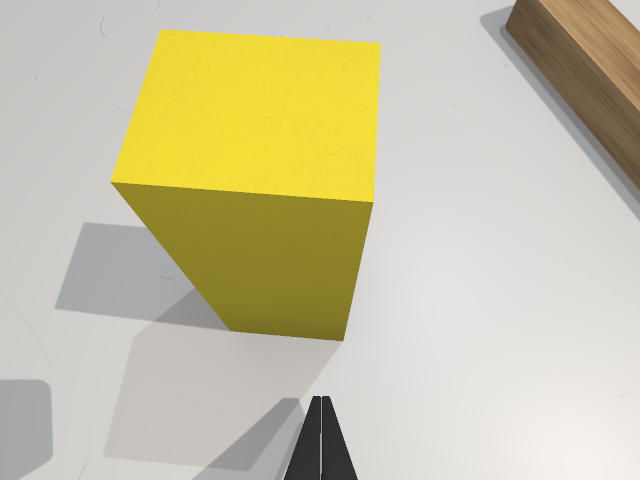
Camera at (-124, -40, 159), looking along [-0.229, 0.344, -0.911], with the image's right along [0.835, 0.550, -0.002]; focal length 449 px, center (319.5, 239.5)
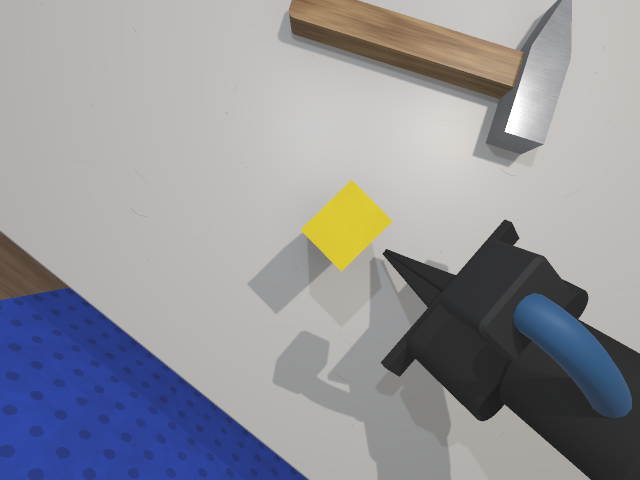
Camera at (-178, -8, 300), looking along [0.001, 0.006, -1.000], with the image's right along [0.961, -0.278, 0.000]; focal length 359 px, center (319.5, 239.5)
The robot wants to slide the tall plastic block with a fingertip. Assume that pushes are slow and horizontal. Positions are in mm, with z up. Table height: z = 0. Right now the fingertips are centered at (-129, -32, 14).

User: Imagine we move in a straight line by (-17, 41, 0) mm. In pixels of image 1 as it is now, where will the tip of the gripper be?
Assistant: (346, 272)

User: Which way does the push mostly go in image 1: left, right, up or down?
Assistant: up

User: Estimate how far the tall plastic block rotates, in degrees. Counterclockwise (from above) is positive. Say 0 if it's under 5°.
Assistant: 39
